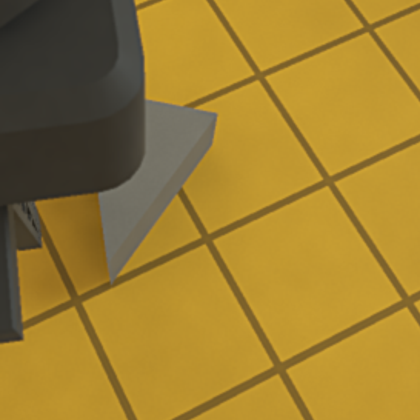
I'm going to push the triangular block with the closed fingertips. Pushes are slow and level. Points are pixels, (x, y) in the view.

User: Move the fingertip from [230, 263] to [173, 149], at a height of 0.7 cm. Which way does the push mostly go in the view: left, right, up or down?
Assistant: up

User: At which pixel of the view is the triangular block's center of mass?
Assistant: [137, 166]

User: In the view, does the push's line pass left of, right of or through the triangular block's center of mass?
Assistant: Right of it

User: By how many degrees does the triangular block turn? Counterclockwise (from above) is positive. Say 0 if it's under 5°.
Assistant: 30
